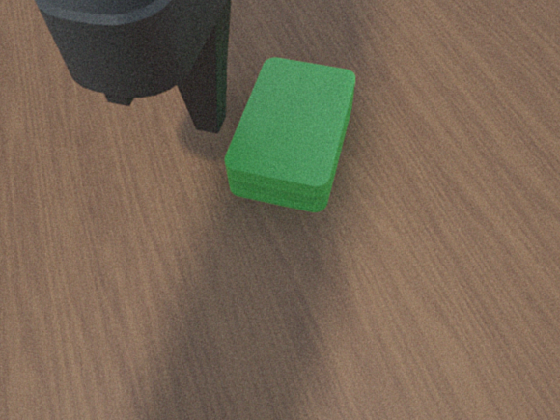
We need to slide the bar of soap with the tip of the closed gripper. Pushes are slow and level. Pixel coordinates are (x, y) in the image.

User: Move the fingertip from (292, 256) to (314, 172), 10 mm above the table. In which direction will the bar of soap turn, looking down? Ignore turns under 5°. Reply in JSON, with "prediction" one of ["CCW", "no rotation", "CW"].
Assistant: {"prediction": "CCW"}
